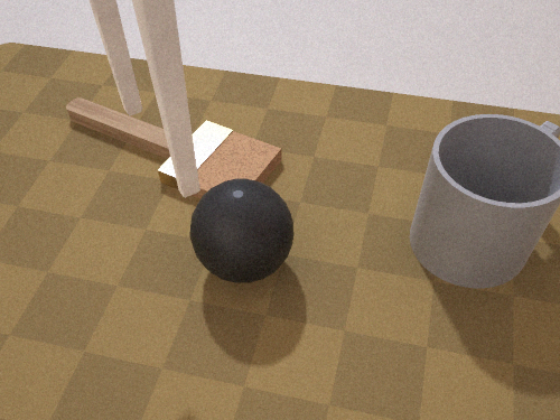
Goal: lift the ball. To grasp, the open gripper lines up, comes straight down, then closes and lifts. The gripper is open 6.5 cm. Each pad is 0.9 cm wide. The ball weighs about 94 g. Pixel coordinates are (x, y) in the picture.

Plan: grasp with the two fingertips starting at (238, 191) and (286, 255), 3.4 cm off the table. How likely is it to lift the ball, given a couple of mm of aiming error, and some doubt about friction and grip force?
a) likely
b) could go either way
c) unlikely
b
